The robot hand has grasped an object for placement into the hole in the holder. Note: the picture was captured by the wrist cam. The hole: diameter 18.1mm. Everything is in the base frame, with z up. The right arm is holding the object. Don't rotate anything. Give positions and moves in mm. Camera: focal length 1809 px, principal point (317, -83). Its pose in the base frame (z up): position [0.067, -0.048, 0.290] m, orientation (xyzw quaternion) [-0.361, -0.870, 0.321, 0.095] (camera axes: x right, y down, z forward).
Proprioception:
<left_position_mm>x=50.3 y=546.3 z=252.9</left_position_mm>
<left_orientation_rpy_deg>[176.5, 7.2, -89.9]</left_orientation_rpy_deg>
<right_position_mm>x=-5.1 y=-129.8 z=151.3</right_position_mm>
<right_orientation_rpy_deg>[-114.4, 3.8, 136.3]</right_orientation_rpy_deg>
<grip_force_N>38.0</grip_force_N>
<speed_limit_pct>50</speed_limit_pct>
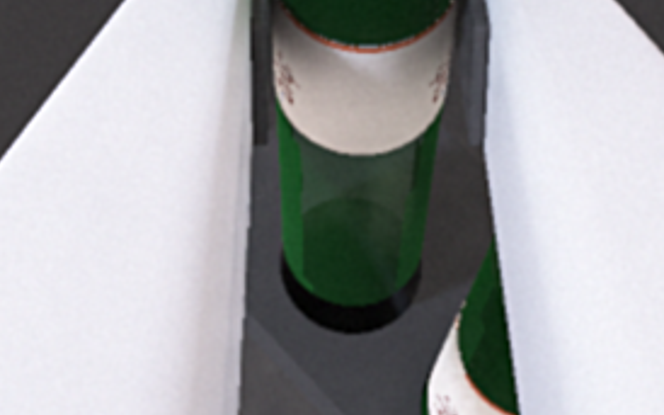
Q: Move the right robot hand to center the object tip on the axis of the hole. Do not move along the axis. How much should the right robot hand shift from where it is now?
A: x=0.5 y=0.9 z=-0.2

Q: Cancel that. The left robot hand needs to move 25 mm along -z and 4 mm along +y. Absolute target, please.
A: x=50.3 y=550.3 z=227.9
